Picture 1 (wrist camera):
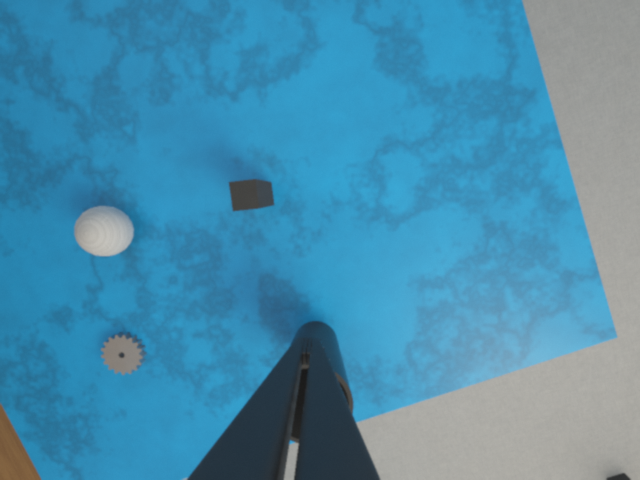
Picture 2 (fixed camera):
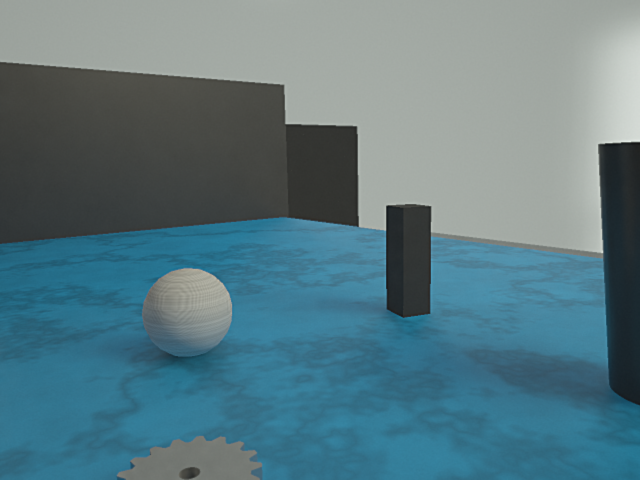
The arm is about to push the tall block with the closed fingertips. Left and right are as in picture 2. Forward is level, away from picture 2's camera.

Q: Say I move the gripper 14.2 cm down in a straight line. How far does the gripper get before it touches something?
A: All the way
